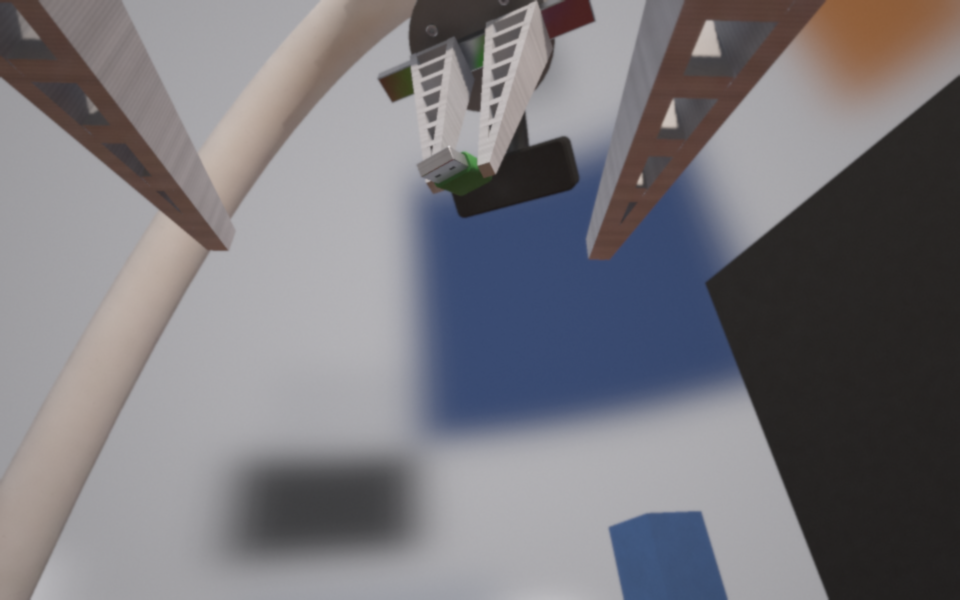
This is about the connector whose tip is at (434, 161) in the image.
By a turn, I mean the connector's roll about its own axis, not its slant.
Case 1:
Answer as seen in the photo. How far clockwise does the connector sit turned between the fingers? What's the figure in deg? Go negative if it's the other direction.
-10
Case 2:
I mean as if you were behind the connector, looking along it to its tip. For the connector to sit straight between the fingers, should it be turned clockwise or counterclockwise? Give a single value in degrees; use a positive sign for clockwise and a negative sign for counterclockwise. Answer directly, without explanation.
-10
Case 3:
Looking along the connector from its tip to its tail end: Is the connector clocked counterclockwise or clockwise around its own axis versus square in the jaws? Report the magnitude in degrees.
Counterclockwise, 10 degrees
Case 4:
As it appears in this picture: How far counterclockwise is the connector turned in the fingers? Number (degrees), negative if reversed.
+10
